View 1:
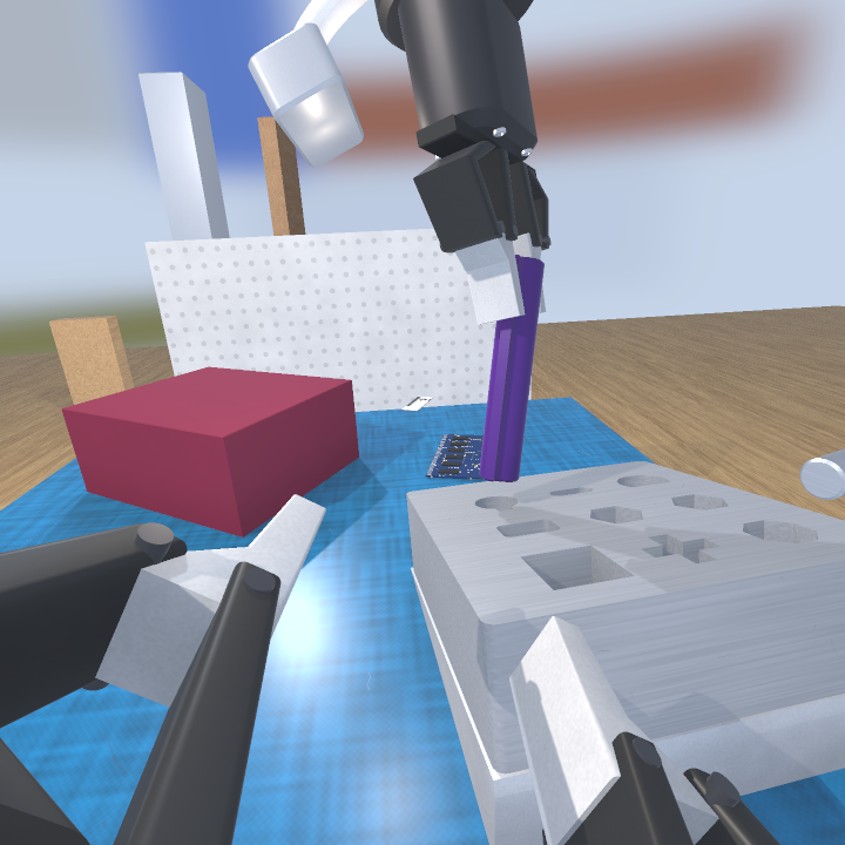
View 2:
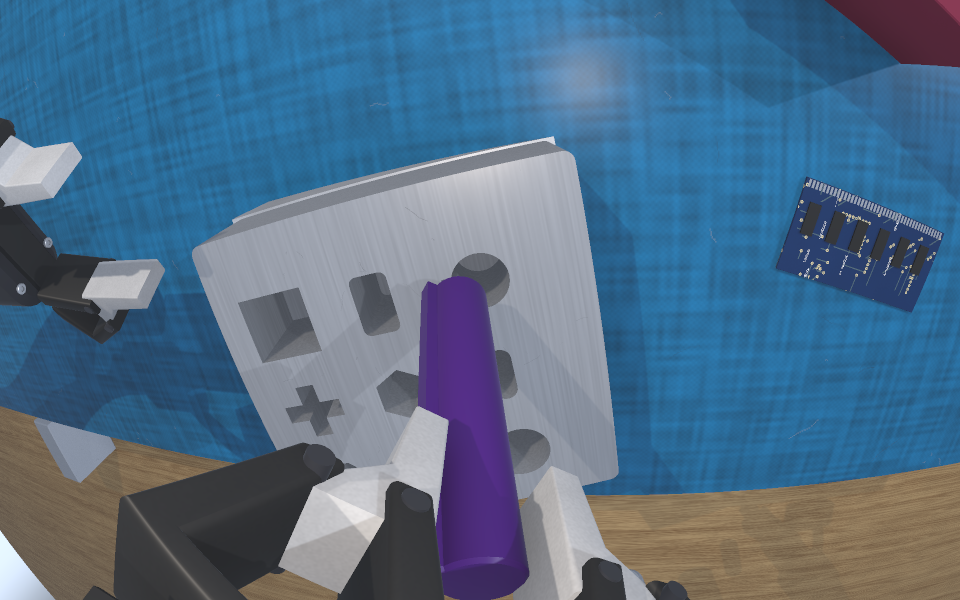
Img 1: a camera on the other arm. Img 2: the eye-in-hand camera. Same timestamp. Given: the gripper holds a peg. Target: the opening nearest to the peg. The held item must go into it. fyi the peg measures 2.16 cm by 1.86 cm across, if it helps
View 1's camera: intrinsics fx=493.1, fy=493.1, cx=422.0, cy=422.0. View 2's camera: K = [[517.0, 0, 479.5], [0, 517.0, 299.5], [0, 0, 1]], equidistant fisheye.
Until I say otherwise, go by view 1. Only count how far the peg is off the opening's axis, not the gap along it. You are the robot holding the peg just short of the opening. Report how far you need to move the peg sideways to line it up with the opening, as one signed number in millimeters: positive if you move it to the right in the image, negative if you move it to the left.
-1.9 mm
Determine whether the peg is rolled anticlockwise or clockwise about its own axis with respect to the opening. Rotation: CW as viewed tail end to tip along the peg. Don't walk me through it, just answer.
clockwise
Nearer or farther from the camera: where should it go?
farther
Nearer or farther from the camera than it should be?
nearer
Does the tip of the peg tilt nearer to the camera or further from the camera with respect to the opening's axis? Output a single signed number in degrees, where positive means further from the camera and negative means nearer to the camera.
-4
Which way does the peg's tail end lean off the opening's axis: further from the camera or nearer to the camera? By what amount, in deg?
4° further
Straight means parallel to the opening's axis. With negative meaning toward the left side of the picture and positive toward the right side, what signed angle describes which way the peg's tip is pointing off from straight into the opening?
-10°
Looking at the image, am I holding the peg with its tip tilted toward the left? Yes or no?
Yes
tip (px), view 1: (498, 478)
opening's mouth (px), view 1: (496, 502)
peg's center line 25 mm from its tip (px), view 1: (504, 425)
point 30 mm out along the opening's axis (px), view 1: (492, 441)
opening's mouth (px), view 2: (480, 281)
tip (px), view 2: (458, 299)
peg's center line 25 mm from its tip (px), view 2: (461, 345)
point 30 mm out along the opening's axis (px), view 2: (483, 315)
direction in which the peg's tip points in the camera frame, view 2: [-0.07, -0.54, 0.84]
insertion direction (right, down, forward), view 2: [-0.03, -0.37, 0.93]
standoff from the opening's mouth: 13.9 mm
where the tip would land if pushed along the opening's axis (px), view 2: (458, 284)
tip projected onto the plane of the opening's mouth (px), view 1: (500, 506)
